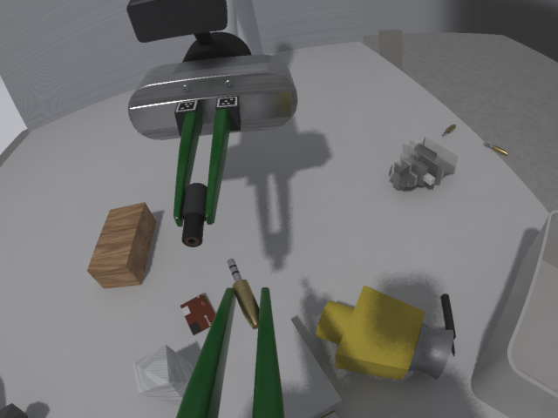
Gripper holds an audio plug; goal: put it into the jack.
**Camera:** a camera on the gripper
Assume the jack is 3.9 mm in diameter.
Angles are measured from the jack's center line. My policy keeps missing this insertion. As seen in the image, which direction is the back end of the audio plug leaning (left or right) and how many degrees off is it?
Right, 17 degrees
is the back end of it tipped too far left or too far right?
right
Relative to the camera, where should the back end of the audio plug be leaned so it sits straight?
Away from the camera
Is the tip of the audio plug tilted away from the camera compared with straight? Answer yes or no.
yes
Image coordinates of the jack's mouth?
[192, 241]
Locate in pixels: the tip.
[230, 259]
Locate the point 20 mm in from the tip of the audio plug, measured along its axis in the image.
[244, 295]
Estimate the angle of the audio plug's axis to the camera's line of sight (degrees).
56
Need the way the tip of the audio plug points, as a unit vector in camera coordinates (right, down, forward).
[-0.39, -0.67, 0.63]
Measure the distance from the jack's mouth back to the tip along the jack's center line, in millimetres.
12.2
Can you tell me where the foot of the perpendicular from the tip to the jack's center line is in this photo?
[190, 262]
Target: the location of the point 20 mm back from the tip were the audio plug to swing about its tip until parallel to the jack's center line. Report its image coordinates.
[230, 298]
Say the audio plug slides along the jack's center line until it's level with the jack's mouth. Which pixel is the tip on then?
[230, 239]
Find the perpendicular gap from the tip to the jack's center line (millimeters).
19.2
